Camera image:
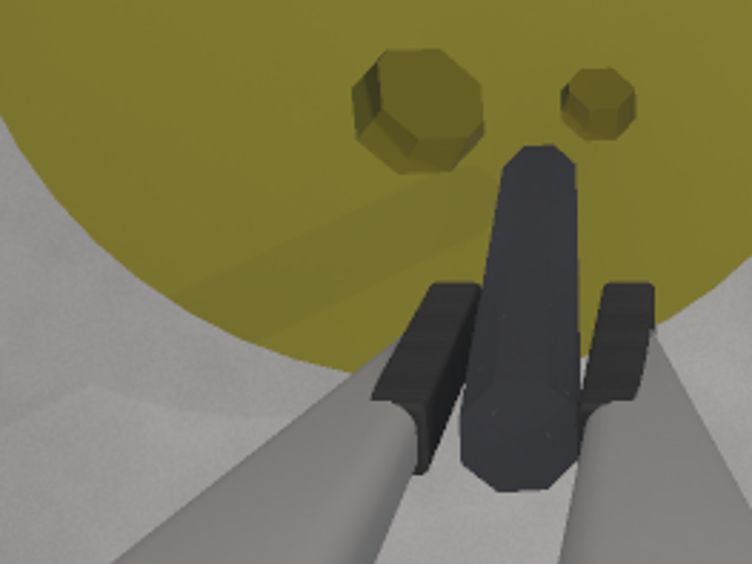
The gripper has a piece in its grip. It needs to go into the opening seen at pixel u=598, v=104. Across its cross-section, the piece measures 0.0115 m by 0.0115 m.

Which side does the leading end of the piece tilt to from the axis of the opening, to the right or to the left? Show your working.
Leading end at [540, 180]
50 mm back along its center line: [529, 317]
If it were straight, that would be at [504, 318]
The difference has a component of 24.7 px to the right
At about 8.63 px/mm, that's 24.7 / 8.63 = 2.9 mm
Its back end leans asin(2.9 / 50) = 3° that way, so its leading end points to the left
So: left

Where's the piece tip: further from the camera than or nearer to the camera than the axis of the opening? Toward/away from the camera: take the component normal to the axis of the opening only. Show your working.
Leading end at [540, 180], opening at [598, 104]
Gap along the axis ≈ 7.9 mm
Pushed straight in, it lands at [544, 164]
Its miss has a component of 69.0 px further from the camera
Scale that way ≈ 5.86 px/mm
Offset = 69.0 / 5.86 = 11.8 mm
So: further

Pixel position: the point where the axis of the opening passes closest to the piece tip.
[596, 118]
